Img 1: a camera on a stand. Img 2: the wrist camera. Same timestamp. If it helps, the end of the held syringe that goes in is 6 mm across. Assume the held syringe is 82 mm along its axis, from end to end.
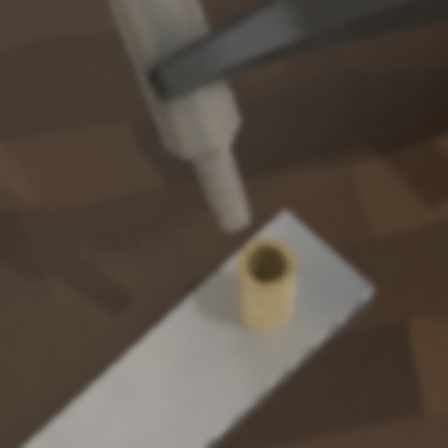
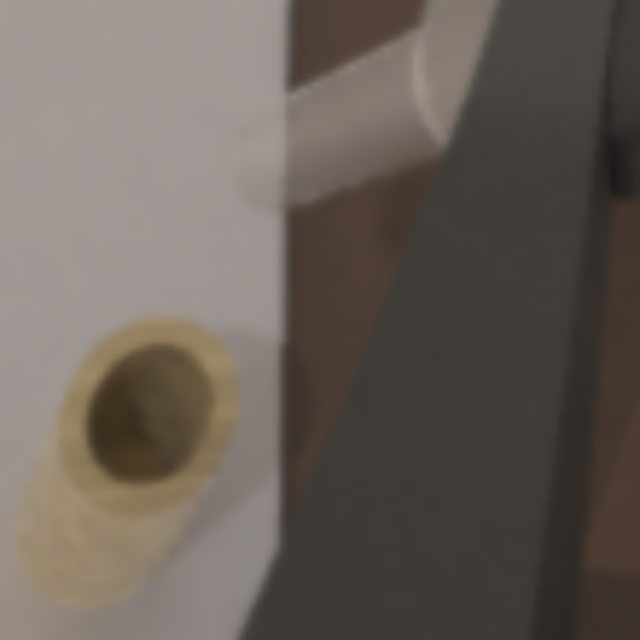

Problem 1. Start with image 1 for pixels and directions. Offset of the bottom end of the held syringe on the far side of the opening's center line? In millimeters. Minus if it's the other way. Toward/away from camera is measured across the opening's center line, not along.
-2.3
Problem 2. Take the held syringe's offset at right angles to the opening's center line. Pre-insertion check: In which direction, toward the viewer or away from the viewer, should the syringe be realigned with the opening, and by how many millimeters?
Away from the viewer, 2.3 mm
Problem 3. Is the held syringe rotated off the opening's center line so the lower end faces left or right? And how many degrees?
19.4° right
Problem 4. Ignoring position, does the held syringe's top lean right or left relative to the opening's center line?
Left
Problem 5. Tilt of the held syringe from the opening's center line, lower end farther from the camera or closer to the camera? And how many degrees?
27.9° closer
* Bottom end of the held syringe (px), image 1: [235, 221]
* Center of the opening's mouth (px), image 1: [266, 264]
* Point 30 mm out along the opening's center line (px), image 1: [272, 166]
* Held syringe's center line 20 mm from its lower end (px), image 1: [193, 108]
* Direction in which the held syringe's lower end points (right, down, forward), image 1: [0.33, 0.66, 0.67]
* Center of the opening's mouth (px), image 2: [150, 412]
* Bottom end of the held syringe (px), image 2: [265, 161]
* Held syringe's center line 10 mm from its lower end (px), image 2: [409, 100]
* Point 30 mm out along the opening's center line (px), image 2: [274, 162]
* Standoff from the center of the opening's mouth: 17.6 mm
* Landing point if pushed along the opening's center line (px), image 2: [196, 303]
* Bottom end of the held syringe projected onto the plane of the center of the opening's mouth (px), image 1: [234, 276]
